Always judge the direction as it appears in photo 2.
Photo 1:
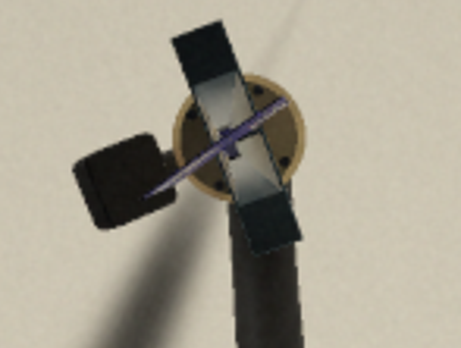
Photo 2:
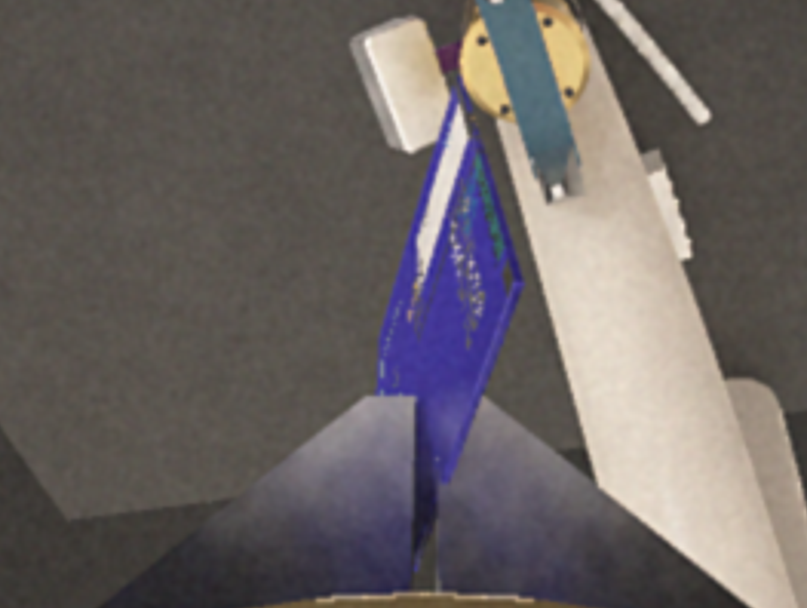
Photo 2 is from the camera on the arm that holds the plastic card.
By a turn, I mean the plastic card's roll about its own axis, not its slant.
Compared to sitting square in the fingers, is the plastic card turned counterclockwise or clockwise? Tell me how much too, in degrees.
Clockwise, 16°
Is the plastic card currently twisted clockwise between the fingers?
Yes
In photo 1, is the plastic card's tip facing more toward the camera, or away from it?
Toward
